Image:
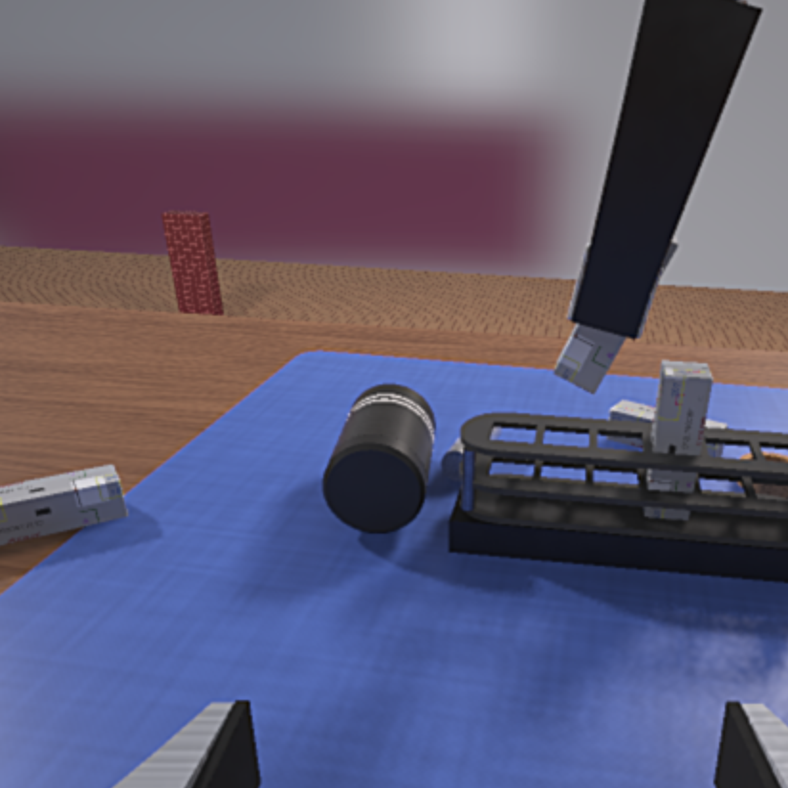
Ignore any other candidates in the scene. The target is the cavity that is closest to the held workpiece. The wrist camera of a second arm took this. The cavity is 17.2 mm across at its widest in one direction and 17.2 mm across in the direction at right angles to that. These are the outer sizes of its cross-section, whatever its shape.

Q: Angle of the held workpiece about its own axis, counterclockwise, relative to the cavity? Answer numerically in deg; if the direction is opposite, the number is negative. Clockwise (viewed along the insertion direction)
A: -3
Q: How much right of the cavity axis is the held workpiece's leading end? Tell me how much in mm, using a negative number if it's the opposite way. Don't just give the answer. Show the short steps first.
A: Leading end at (575, 377), cavity at (566, 435)
Gap along the axis ≈ 22.9 mm
Pushed straight in, it lands at (570, 435)
Its miss has a component of 4.0 px right
Scale that way ≈ 2.65 px/mm
Offset = 4.0 / 2.65 = 1.5 mm
Final answer: 1.5
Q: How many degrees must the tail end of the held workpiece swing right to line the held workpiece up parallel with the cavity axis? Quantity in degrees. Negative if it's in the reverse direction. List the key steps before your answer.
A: Leading end at (575, 377)
10 mm back along its center line: (588, 353)
If it were straight, that would be at (577, 350)
The difference has a component of 10.9 px right
At about 2.81 px/mm, that's 10.9 / 2.81 = 3.9 mm
Its tail end leans asin(3.9 / 10) = 23° that way, so its leading end points left
Final answer: -23
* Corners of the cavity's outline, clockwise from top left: (545, 425), (589, 428), (588, 447), (542, 443)
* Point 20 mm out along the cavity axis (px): (570, 385)
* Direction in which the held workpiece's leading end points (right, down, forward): [-0.42, 0.76, 0.50]
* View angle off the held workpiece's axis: 72°
